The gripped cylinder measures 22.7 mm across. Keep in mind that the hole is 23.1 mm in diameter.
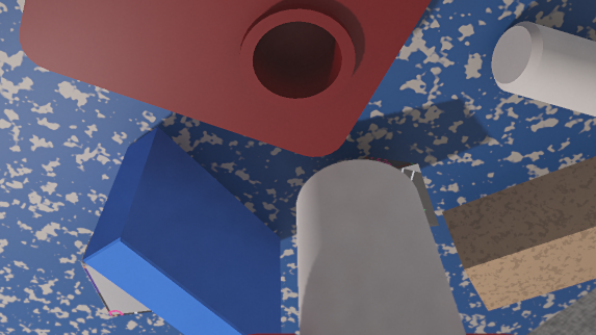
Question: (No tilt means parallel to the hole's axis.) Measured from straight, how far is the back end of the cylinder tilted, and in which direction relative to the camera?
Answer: 2.1°, toward the camera

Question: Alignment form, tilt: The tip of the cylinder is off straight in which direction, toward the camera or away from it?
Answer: The tip is off straight by 2.1° away from the camera.

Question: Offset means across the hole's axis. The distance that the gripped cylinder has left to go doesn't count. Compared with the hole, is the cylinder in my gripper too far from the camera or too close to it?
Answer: It's too far from the camera.

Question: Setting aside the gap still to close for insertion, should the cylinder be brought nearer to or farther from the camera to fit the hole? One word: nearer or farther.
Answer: nearer

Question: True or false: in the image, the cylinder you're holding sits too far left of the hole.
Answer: False

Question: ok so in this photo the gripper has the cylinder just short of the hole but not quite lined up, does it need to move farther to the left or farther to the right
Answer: farther to the left
